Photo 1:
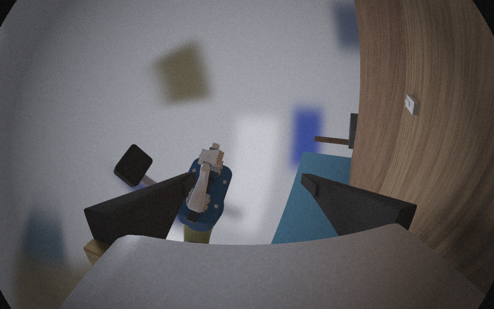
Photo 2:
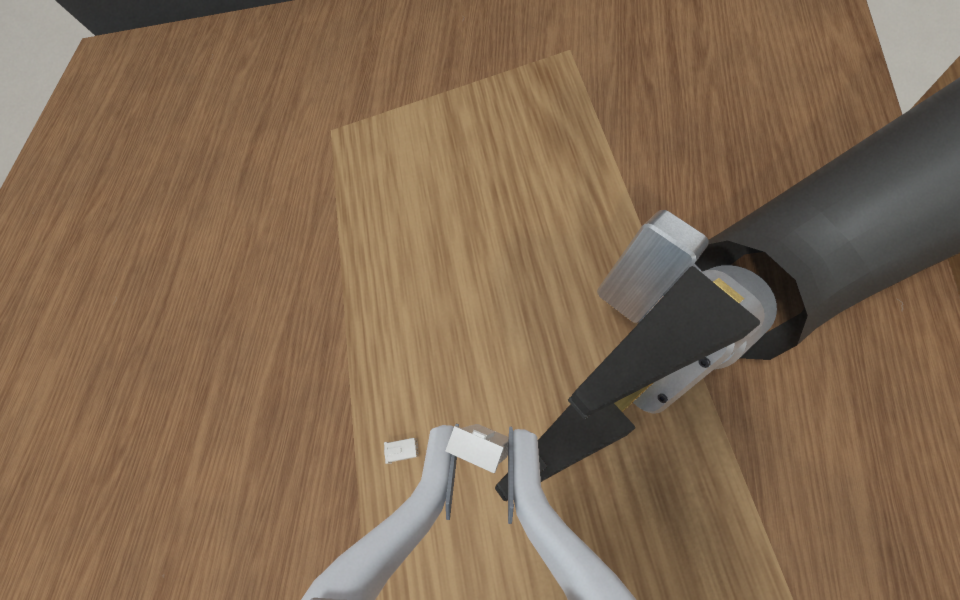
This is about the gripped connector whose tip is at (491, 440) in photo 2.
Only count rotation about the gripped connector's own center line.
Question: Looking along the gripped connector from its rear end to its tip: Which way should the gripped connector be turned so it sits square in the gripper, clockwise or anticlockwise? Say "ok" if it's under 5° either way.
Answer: anticlockwise
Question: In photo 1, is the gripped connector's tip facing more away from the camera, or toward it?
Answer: toward
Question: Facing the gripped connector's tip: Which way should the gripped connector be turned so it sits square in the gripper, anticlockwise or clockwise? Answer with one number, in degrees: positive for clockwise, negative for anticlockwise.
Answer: 18
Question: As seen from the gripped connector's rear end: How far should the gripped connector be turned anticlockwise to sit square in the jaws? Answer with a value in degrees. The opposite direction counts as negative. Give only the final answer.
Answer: 18
